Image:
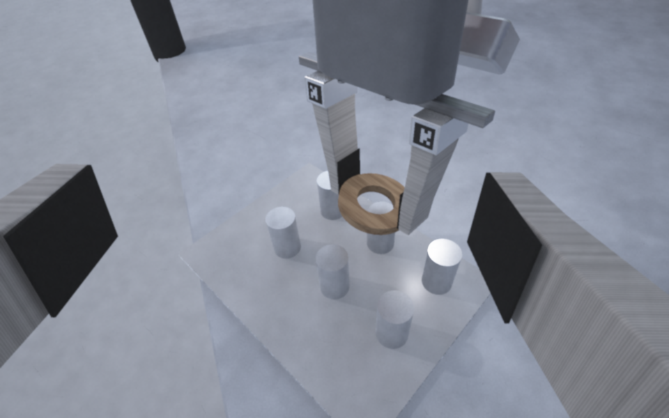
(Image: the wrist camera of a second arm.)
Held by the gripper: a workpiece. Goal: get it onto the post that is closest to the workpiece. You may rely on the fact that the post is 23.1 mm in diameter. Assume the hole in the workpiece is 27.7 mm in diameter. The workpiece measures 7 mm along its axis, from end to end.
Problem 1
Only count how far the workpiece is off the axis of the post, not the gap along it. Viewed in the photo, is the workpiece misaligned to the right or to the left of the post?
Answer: Left
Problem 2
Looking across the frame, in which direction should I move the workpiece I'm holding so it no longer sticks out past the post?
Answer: To the right.
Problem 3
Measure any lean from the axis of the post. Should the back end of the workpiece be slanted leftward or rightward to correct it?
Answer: It should be slanted leftward.
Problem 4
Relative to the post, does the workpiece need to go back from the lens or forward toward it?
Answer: Back from the lens, 8 mm.
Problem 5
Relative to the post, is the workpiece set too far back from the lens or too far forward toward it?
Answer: Too far forward toward the lens, 8 mm.
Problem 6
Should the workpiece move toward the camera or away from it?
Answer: away
